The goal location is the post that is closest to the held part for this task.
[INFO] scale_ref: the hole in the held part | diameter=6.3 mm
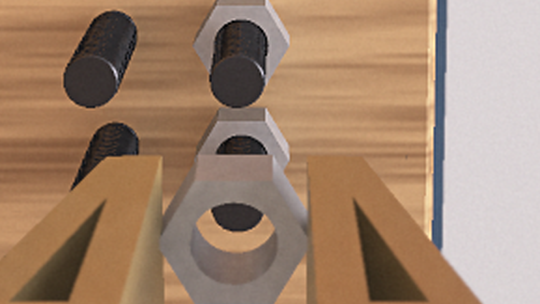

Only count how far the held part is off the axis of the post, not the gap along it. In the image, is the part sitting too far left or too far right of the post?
Right
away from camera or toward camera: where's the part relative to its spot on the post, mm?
toward camera, 1.3 mm
